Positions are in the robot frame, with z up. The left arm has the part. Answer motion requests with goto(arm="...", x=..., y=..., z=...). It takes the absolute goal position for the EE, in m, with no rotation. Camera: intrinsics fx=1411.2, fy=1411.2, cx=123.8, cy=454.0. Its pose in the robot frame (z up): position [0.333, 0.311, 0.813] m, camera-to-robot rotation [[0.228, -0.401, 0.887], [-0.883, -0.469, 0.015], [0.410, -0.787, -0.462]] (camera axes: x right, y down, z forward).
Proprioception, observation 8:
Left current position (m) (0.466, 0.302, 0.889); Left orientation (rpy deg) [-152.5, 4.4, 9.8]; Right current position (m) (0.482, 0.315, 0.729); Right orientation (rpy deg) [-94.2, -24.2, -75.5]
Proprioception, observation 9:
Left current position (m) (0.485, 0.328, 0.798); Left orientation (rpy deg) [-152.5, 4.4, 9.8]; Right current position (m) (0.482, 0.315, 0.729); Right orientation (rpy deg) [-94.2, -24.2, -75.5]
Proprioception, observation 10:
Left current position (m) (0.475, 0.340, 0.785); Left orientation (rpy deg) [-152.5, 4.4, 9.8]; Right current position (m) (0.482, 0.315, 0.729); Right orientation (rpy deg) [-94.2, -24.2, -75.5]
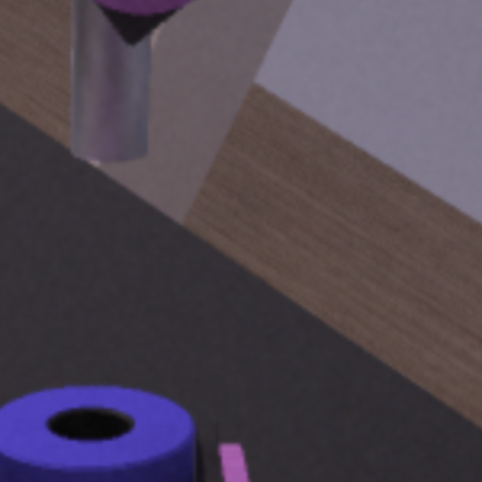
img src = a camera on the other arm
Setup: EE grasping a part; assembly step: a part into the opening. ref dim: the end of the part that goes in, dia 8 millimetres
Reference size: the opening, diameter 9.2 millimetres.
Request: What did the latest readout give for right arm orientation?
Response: [-94.2, -24.2, -75.5]

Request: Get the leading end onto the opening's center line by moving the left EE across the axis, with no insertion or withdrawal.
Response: goto(arm="left", x=0.474, y=0.342, z=0.784)

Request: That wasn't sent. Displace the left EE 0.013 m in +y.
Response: goto(arm="left", x=0.475, y=0.353, z=0.785)
